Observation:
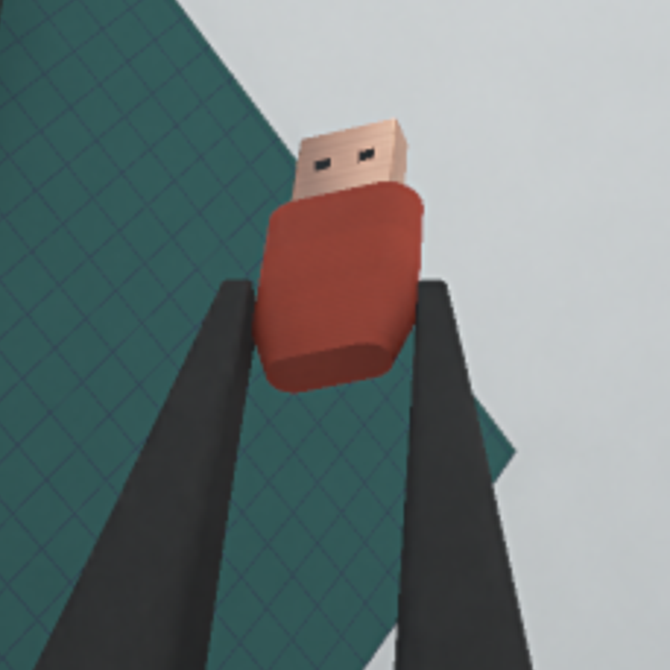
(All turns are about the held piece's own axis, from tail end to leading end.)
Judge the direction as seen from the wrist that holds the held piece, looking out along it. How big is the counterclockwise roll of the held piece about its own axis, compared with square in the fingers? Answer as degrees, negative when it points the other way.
16
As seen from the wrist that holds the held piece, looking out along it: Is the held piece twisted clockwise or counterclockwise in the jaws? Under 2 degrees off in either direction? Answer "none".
Counterclockwise
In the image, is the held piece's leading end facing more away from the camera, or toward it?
Away
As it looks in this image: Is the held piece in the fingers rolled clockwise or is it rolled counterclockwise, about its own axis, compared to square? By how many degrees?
16 degrees counterclockwise
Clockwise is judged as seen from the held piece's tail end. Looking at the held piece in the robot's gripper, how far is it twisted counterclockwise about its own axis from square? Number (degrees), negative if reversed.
16
